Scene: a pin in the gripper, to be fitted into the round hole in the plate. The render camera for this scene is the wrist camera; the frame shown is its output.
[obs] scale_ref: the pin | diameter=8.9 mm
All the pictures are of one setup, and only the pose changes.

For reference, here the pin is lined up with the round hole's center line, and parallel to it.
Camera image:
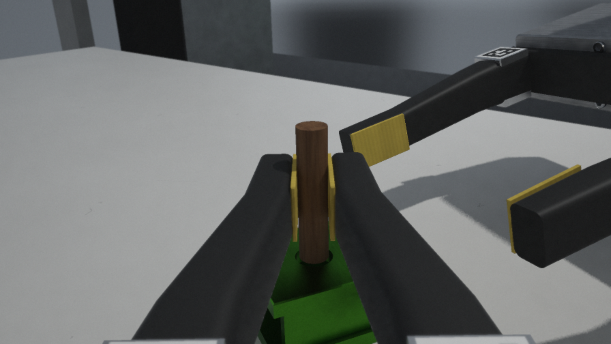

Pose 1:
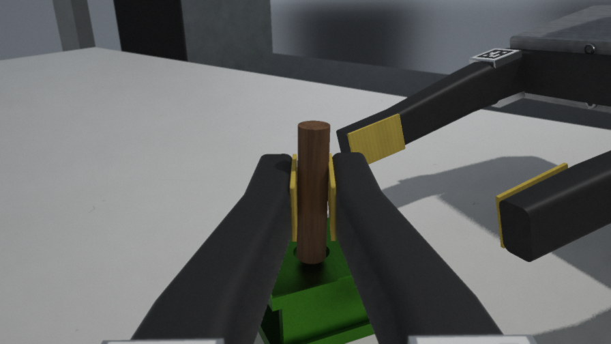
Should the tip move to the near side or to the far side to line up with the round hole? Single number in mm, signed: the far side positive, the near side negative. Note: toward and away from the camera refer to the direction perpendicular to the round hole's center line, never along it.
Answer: 5.3
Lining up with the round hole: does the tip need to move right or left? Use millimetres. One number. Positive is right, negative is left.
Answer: 0.1
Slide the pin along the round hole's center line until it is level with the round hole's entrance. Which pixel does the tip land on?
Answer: (311, 260)

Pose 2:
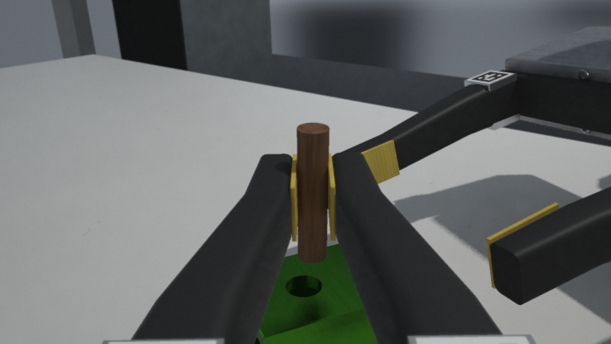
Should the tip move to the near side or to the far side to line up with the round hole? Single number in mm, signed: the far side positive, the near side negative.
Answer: -0.3
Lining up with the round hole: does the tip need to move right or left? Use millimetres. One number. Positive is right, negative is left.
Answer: -2.9
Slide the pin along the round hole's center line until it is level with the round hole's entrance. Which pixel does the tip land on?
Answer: (312, 285)

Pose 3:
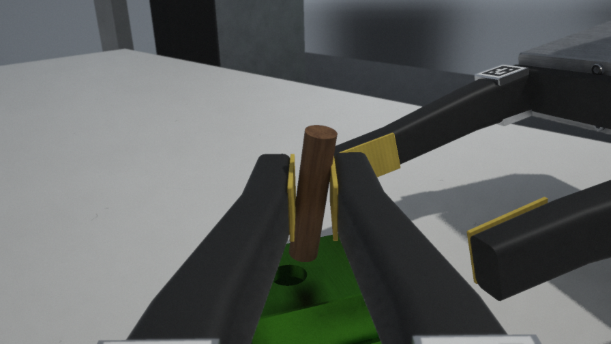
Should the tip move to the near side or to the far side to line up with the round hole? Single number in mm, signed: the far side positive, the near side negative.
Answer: -1.0
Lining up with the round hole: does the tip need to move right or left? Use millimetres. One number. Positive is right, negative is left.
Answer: -4.8
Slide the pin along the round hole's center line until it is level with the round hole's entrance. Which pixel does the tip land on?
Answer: (303, 272)

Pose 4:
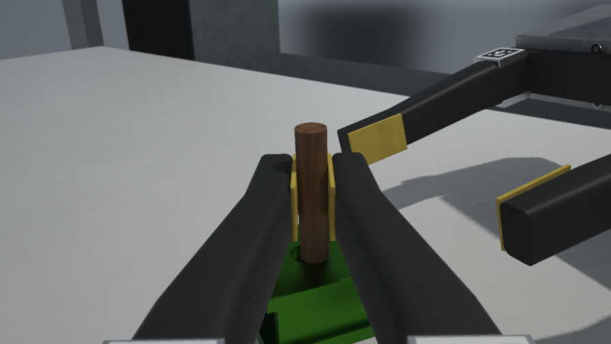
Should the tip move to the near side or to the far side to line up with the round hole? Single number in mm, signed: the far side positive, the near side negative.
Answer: 1.7
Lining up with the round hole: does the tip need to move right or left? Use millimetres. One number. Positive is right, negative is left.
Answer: -1.8
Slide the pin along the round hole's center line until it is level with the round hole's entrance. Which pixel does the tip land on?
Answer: (314, 255)

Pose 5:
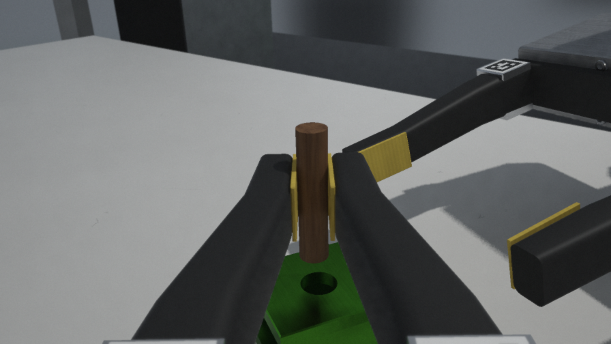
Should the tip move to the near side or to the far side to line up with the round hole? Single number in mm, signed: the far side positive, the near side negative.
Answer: -0.9
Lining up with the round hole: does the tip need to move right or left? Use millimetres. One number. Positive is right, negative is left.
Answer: 1.4
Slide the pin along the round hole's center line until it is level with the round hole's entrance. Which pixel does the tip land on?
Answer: (314, 281)

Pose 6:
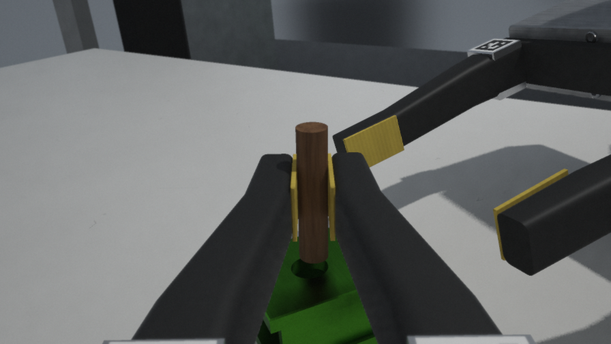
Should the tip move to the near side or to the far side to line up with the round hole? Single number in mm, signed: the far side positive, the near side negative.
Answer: 0.1
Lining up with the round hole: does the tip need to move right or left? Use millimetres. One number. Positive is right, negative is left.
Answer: -1.6
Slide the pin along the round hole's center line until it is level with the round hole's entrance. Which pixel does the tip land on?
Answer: (314, 266)

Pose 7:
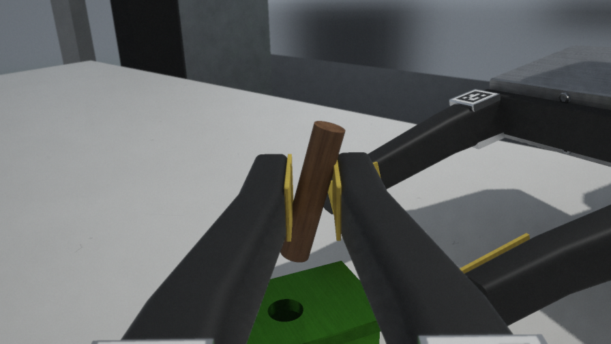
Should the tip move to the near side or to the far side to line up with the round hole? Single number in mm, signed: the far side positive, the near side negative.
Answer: 2.1
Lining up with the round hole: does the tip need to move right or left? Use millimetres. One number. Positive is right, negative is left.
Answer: -3.5
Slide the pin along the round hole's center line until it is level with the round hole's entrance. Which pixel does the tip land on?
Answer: (296, 313)
